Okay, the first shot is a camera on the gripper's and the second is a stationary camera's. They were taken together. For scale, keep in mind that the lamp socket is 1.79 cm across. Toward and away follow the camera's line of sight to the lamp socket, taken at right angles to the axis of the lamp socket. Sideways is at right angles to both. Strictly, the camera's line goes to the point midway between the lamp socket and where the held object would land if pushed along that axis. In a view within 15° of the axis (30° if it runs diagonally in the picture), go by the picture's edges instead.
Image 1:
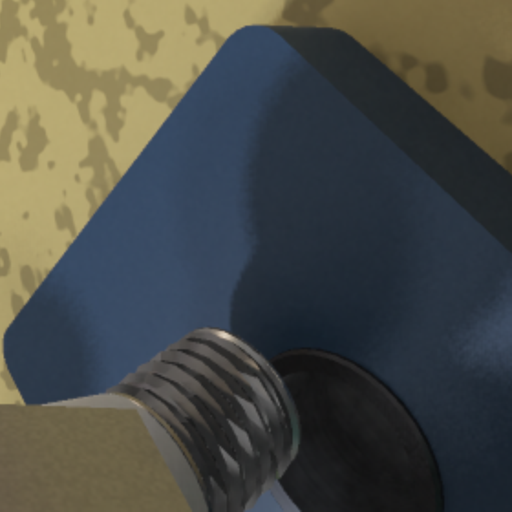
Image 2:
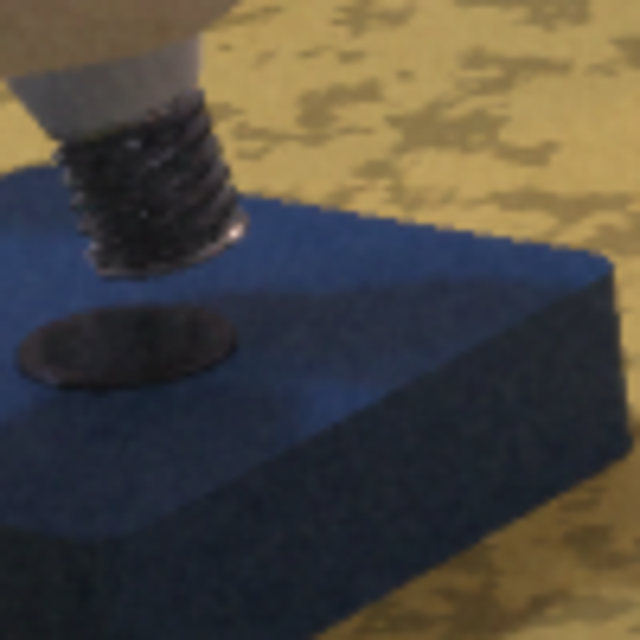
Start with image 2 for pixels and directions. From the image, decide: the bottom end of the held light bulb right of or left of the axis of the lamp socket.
right
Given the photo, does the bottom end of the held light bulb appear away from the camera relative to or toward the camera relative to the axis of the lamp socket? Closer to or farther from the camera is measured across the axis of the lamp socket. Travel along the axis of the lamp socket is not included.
away
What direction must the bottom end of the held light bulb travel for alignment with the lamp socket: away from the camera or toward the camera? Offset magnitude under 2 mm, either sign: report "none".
toward
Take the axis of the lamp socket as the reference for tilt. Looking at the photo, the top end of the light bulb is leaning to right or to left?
left
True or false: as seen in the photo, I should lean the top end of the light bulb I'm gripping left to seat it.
False
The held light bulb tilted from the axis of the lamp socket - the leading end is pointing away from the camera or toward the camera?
toward
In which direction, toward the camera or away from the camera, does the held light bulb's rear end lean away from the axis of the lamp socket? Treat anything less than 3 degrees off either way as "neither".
neither
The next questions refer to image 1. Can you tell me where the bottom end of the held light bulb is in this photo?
[238, 394]
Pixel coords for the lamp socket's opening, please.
[331, 455]
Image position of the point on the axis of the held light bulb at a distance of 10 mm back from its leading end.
[184, 440]
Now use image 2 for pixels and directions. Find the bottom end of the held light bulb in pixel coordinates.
[172, 250]
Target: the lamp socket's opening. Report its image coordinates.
[125, 341]
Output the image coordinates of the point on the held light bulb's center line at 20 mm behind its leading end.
[109, 71]
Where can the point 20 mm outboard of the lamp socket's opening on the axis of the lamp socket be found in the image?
[101, 155]
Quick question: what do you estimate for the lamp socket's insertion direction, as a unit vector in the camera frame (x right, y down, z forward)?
[0.16, 0.95, 0.25]
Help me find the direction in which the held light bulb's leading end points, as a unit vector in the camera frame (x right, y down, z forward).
[0.35, 0.92, 0.18]
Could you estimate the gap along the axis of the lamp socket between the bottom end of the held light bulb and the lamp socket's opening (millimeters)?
6 mm
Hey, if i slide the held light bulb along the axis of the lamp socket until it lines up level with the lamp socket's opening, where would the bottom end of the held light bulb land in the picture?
[179, 307]
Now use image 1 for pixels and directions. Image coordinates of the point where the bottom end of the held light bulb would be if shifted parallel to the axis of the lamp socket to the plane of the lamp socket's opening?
[266, 378]
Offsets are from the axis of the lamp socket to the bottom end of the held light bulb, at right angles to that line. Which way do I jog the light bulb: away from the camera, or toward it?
toward
